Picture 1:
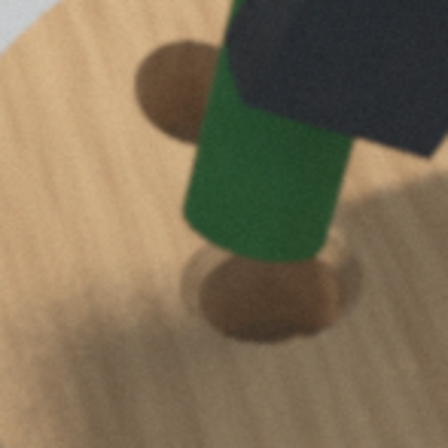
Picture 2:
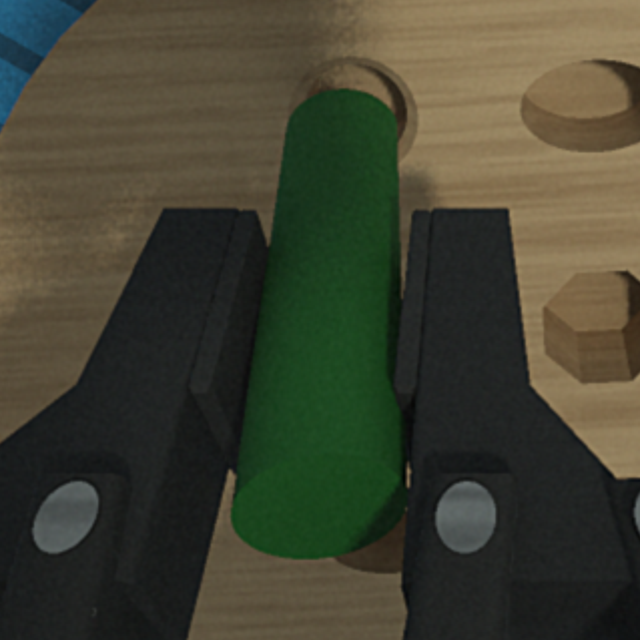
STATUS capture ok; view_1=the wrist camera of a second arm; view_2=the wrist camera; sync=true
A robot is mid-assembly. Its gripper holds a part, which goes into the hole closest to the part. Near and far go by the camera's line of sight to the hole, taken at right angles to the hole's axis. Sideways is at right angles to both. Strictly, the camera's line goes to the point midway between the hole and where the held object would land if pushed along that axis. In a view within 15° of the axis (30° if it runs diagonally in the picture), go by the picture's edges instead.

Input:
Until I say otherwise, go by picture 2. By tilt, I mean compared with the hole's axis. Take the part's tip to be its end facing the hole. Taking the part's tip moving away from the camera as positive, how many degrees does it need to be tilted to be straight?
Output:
12°

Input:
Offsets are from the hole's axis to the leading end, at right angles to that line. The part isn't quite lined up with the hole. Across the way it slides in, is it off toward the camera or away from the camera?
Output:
toward

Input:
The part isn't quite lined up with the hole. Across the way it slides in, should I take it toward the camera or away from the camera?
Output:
away

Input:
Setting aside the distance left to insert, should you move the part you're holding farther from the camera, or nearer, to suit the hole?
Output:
Farther

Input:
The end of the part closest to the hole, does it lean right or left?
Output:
It leans left.
